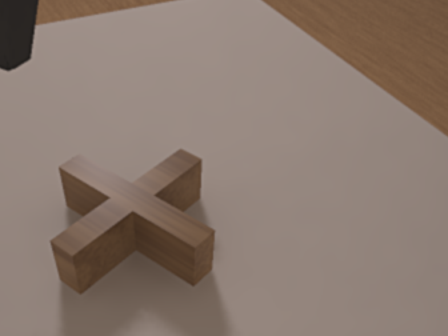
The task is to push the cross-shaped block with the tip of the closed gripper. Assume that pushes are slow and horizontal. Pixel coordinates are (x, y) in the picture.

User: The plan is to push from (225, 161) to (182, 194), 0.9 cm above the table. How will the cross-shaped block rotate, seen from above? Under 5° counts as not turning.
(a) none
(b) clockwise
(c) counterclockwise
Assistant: a
